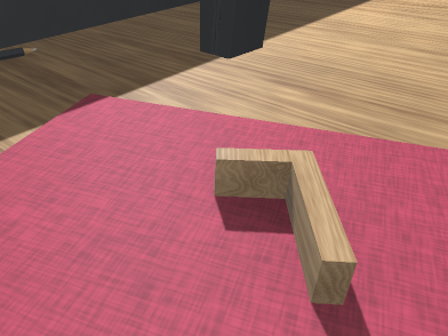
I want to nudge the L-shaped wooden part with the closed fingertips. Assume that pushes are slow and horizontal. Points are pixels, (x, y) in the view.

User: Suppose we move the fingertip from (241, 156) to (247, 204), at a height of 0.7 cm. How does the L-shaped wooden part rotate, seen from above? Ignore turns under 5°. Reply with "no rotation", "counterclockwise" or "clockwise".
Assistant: counterclockwise
